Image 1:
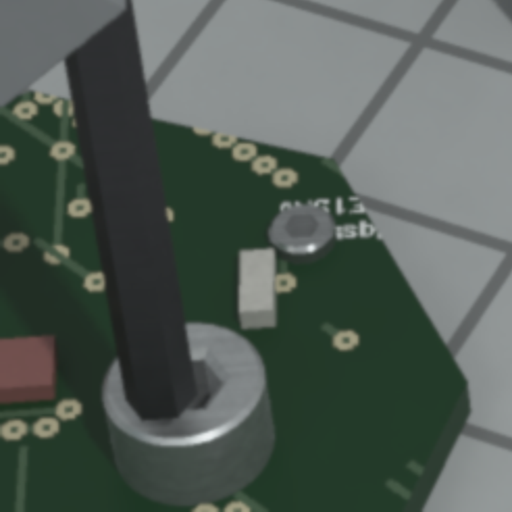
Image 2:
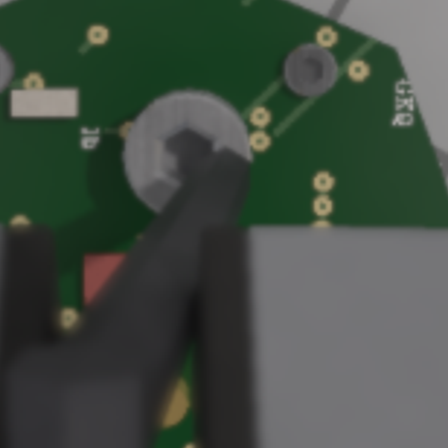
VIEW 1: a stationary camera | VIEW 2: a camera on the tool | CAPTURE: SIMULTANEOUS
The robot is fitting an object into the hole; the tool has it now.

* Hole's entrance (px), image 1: (183, 380)
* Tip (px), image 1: (161, 400)
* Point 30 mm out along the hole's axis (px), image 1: (134, 109)
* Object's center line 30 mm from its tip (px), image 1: (111, 108)
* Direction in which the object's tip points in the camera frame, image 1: [0.01, 0.77, 0.63]
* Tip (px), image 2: (225, 173)
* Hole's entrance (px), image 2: (187, 157)
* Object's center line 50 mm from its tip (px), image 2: (158, 293)
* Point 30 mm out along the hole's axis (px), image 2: (172, 205)
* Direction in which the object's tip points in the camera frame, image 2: [0.10, -0.24, 0.96]
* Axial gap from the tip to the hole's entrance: 2.1 mm
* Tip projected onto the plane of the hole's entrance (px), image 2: (225, 170)
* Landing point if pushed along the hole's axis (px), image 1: (165, 418)
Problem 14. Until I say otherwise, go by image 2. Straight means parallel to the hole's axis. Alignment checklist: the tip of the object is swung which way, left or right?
right
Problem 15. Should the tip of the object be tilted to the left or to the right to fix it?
The tip should be tilted to the left.
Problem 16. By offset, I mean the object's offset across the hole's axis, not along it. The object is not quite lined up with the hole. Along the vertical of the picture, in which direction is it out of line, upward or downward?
Downward
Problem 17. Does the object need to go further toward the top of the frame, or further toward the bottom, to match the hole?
Further toward the top
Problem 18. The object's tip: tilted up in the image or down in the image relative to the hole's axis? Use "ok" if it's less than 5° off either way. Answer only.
ok
